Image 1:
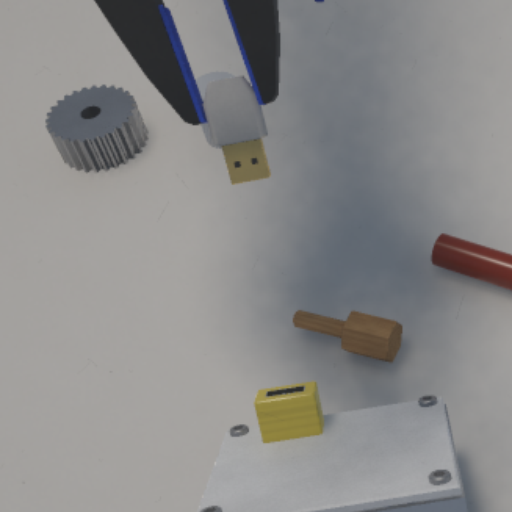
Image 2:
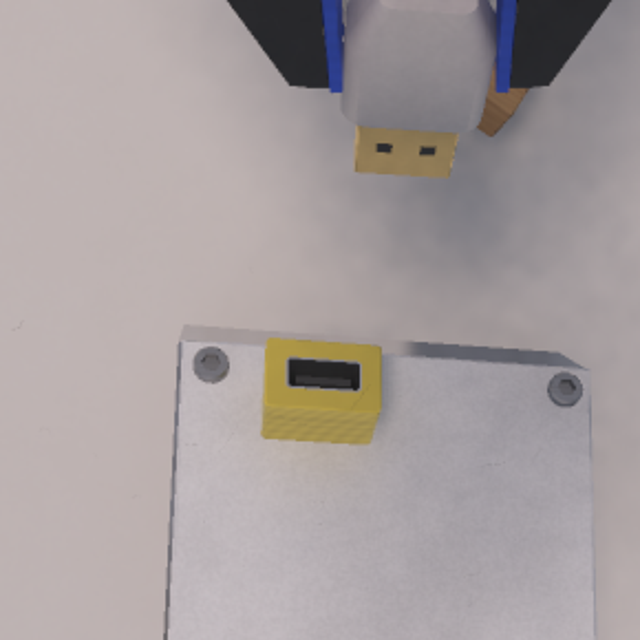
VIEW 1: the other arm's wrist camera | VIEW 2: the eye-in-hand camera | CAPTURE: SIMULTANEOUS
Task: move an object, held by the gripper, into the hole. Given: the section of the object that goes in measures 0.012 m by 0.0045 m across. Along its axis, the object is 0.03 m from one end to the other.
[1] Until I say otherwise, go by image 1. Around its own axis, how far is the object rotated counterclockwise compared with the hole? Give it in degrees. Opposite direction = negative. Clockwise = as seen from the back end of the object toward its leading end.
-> 0

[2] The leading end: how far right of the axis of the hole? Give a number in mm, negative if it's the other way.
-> 3

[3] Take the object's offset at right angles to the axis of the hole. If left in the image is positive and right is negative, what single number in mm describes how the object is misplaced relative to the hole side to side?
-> -3 mm

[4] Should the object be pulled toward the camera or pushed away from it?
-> pushed

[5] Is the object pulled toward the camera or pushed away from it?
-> pulled

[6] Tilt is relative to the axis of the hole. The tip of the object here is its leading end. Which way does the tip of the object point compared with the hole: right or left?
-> Right

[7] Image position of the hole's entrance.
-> (285, 391)

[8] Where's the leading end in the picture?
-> (251, 180)

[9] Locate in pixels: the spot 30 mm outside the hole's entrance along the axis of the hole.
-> (267, 307)

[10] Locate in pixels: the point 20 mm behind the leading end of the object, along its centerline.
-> (234, 114)

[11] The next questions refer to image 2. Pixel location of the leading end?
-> (401, 160)

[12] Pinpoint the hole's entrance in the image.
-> (323, 374)

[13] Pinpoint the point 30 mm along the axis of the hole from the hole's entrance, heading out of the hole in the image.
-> (339, 291)

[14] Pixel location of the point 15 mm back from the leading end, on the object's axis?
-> (413, 84)

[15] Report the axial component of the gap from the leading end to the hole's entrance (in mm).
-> 71

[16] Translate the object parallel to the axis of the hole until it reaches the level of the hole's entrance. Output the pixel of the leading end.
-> (346, 396)

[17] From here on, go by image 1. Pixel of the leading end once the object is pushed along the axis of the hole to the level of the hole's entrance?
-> (296, 393)

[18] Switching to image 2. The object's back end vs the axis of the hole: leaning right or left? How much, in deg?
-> 3 deg left

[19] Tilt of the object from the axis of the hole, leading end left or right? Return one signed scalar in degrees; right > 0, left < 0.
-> 3

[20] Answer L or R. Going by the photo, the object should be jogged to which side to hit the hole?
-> L
